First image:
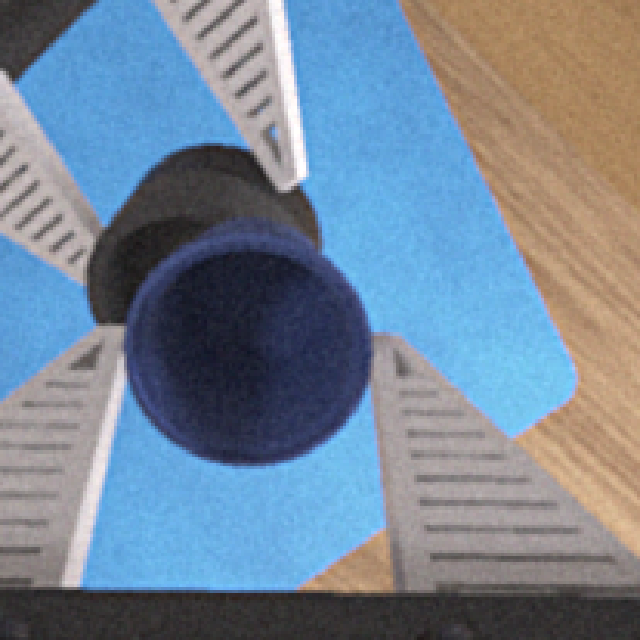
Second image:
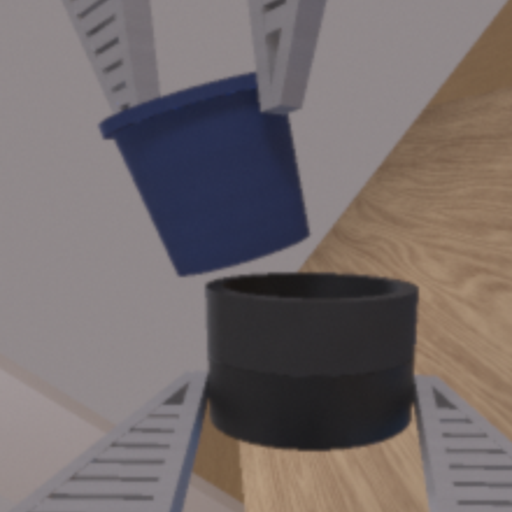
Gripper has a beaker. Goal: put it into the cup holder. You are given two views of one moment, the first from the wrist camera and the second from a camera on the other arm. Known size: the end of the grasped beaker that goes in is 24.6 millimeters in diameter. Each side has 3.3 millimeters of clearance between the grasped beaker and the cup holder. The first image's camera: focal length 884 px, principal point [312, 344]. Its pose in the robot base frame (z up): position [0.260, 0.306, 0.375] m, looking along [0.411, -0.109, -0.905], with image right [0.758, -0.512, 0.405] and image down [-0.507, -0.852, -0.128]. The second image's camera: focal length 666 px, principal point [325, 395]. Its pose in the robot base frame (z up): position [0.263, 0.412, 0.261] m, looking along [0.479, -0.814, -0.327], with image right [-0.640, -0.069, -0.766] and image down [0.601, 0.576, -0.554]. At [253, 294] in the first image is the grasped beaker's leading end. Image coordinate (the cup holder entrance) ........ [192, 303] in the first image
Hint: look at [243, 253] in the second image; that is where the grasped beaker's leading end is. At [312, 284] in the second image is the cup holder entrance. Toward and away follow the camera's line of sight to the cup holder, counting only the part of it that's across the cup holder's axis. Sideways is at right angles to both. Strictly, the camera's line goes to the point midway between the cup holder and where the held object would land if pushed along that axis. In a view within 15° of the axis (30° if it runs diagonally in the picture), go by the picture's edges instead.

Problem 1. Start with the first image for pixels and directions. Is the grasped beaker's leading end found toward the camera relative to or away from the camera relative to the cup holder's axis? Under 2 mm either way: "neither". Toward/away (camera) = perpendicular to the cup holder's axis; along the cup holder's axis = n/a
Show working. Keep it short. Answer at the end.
The first image: leading end at [253, 294], cup holder at [192, 303]
The second image: leading end at [243, 253], cup holder at [312, 284]
Let g be the gap along the axis, d the offset away from the first image's camera, and s the offset to the right in the first image
s ≈ 8.3 mm
In the first image it looks -5.4 mm out along the axis: 0.58 g + 0.82 d - 0.04 s = -5.4
In the second image it looks 5.2 mm out along the axis: 0.99 g + 0.06 d + 0.12 s = 5.2
Solving: g = 4.8 mm, d = -9.6 mm
=> toward
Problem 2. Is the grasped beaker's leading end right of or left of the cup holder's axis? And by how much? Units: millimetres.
right, 8.3 mm
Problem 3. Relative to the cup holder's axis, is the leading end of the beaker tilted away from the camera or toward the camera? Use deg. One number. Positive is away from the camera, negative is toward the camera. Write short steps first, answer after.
Leading end at [253, 294]
20 mm back along its center line: [250, 339]
If it were straight, that would be at [224, 369]
The difference has a component of 33.1 px toward the camera
At about 5.89 px/mm, that's 33.1 / 5.89 = 5.6 mm
Its rear end leans asin(5.6 / 20) = 16° that way, so its leading end points away from the camera
=> 16
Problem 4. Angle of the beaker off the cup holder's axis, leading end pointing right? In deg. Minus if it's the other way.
-4
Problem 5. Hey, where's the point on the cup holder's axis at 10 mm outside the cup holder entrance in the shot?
[176, 336]
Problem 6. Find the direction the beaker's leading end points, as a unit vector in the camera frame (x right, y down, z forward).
[-0.04, -0.36, 0.93]
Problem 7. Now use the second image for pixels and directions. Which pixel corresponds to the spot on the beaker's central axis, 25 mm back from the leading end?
[196, 106]
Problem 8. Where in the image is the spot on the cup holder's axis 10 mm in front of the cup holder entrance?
[313, 225]
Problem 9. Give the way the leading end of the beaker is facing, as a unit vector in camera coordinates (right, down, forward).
[0.27, 0.90, 0.34]
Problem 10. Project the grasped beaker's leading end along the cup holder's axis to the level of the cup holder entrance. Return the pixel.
[244, 281]
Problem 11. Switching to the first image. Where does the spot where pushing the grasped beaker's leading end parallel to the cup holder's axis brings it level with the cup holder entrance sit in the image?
[259, 279]
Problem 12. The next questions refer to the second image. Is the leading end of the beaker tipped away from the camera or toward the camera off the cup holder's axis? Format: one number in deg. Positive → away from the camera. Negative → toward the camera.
3
